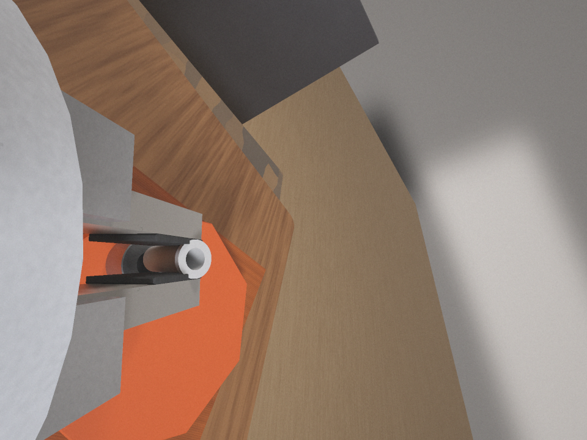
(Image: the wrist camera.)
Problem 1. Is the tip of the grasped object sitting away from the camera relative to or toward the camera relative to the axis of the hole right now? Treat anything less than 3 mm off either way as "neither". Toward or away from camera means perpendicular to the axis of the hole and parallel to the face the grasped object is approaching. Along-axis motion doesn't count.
neither

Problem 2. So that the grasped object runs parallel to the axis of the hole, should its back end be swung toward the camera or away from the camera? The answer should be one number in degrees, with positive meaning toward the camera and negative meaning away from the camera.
0

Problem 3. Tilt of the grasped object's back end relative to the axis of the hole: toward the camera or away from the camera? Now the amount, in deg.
0°

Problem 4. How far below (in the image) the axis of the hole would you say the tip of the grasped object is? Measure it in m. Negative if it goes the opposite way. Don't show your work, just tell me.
-0.002
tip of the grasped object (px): (155,258)
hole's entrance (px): (149,264)
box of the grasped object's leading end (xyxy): [143, 246, 166, 271]
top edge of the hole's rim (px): (150,251)
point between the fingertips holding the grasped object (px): (175,258)
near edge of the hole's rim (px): (136,264)
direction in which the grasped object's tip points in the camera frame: [-0.77, 0.07, 0.63]
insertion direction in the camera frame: [-0.77, 0.07, 0.63]
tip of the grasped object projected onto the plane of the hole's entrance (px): (150,258)
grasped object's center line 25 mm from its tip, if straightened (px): (193,259)
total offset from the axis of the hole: 0.002 m
